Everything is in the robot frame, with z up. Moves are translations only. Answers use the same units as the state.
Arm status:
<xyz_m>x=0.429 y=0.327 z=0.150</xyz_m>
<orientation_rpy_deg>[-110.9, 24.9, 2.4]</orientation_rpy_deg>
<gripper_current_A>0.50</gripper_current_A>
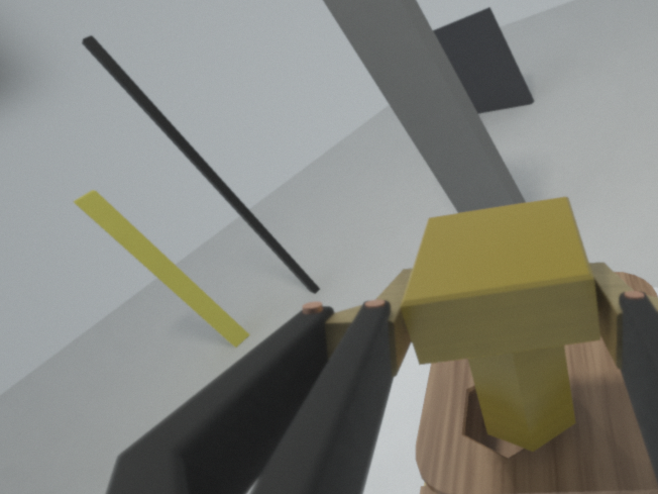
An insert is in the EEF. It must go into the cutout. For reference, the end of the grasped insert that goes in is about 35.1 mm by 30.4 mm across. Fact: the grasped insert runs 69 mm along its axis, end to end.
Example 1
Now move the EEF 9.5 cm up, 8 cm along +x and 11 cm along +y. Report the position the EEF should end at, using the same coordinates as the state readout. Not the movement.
x=0.509 y=0.437 z=0.245
